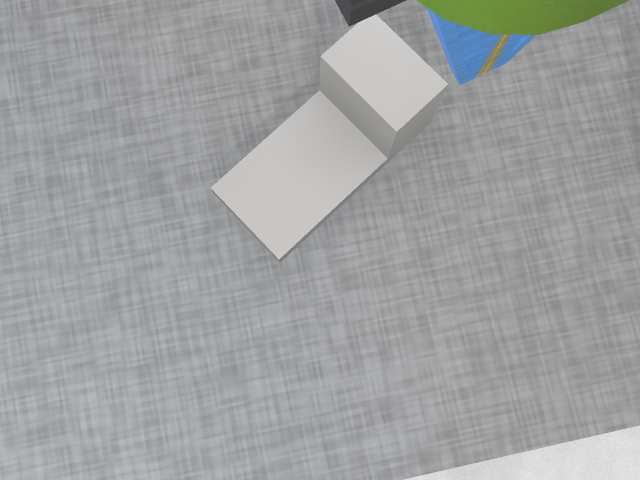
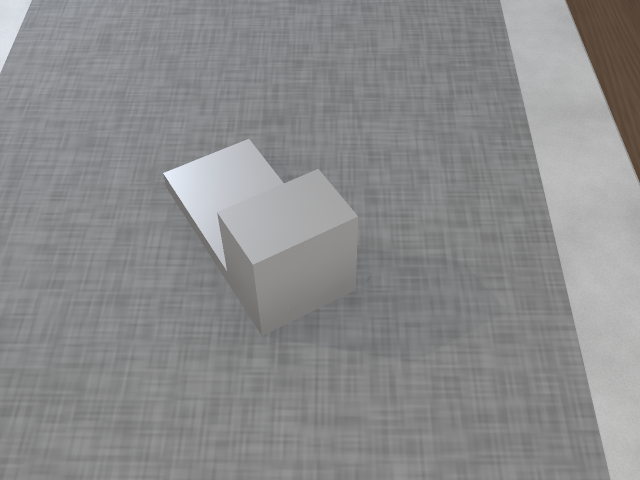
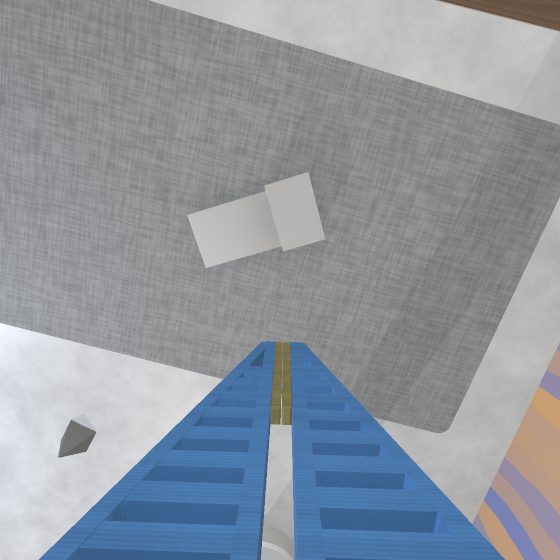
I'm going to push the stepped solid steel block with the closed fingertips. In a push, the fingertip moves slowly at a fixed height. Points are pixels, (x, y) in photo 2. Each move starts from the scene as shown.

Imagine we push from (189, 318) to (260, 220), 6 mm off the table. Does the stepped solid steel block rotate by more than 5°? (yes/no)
yes

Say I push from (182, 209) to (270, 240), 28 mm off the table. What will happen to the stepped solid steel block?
It slides, and turns counterclockwise by about 30° (seen from above).

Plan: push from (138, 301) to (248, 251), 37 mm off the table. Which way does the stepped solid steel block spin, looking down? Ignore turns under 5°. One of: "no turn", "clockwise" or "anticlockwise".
anticlockwise

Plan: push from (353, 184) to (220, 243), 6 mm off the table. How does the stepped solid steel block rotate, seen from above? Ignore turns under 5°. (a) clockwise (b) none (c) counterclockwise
c

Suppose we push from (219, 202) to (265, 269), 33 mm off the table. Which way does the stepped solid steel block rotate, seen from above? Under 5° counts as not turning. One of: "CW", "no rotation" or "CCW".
CCW

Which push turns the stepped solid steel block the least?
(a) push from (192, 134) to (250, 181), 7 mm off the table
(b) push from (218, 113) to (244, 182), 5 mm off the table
(b)

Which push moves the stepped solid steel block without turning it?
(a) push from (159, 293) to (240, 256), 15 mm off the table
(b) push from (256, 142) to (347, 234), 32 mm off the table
(a)
